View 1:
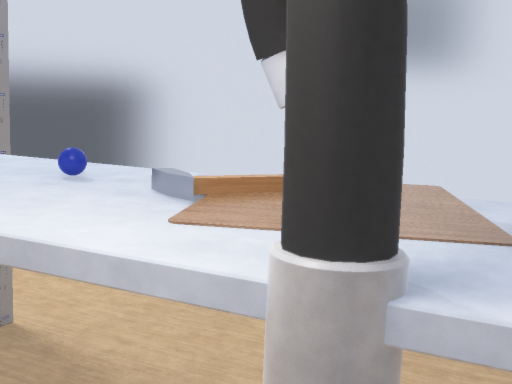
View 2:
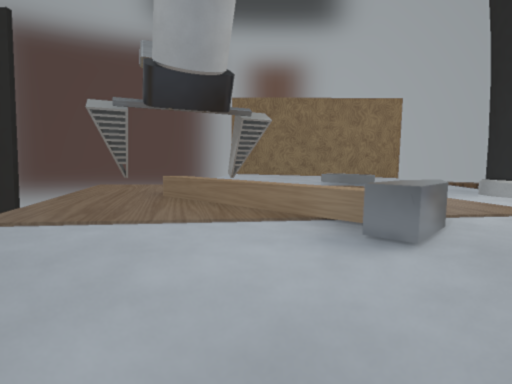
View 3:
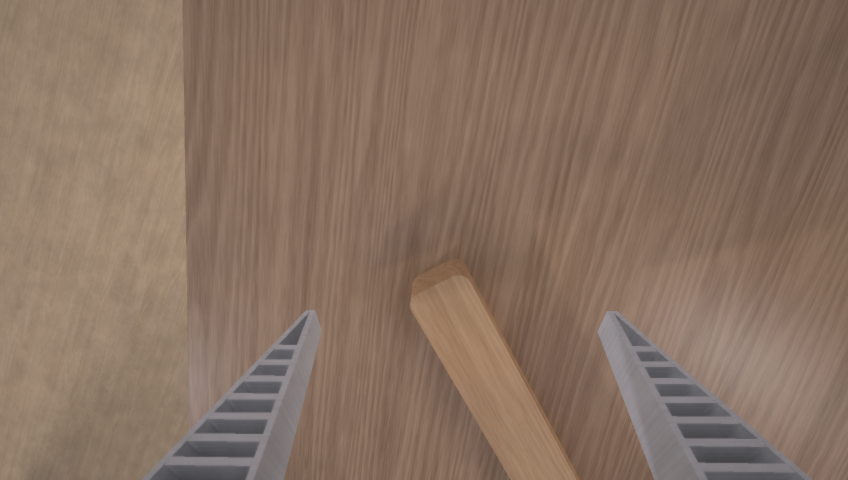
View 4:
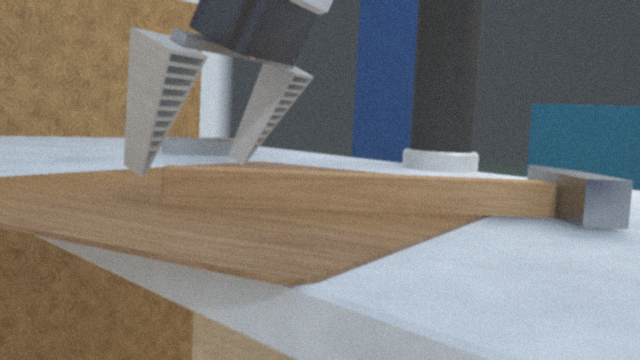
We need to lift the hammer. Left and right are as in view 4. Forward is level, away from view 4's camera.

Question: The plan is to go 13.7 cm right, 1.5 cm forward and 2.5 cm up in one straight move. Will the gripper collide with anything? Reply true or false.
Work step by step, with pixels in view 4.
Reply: Path of the gripper's tip: (191, 165) to (420, 134)
Height above the table: 2.2 cm to 4.7 cm
Nothing is in the way.
Answer: false
